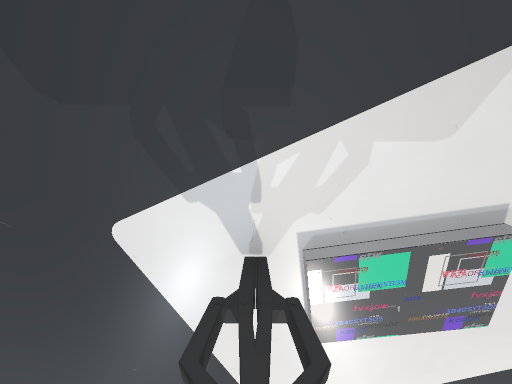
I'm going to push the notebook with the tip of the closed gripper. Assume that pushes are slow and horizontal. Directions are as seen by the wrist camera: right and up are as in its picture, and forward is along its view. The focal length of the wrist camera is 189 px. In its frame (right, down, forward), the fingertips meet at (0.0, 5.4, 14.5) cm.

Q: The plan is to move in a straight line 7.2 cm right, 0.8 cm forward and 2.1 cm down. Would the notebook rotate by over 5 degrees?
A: No

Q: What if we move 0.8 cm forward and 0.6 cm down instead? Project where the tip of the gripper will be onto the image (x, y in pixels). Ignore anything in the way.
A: (255, 266)
